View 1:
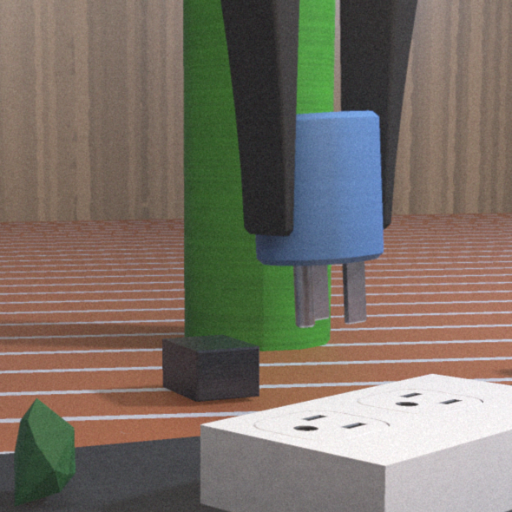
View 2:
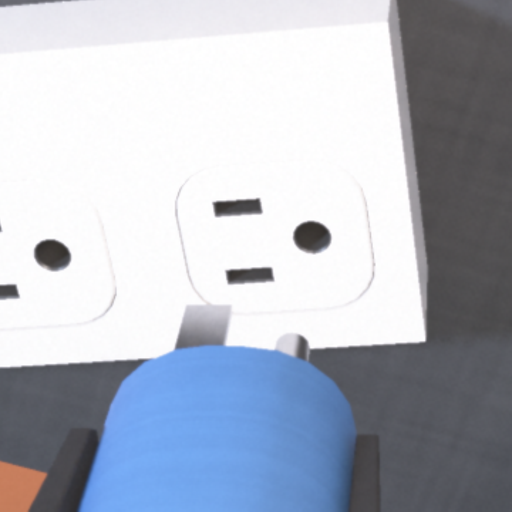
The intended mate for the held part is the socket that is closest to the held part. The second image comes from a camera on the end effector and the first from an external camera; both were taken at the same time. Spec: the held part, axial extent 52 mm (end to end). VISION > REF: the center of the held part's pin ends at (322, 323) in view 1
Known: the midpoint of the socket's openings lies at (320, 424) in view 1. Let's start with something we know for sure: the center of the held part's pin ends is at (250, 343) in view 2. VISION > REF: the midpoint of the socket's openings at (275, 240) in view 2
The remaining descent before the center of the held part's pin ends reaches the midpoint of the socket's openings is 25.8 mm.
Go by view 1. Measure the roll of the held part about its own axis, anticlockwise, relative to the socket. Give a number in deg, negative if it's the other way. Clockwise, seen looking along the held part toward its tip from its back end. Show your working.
Across its tip, its midline runs from (302, 321) to (343, 325)
Matched to the socket, that would run from (300, 322) to (345, 325)
So it's rolled about 5° clockwise
Answer: -5
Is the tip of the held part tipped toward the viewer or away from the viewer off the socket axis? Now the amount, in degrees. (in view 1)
1° toward
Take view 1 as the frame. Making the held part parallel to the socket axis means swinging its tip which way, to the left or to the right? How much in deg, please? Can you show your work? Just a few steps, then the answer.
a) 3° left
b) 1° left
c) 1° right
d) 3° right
Tip at (322, 323)
50 mm back along its center line: (314, 121)
If it were straight, that would be at (324, 121)
The difference has a component of 10.4 px to the left
At about 4.15 px/mm, that's 10.4 / 4.15 = 2.5 mm
Its back end leans asin(2.5 / 50) = 3° that way, so its tip points to the right
Answer: a
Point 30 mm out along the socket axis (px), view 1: (322, 306)
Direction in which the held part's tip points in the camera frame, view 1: [0.06, 0.99, 0.11]
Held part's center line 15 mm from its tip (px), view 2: (235, 423)
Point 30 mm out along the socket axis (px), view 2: (245, 364)
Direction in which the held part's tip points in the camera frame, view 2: [0.02, -0.41, 0.91]
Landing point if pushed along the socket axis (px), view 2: (275, 239)
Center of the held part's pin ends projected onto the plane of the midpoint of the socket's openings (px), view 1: (321, 424)
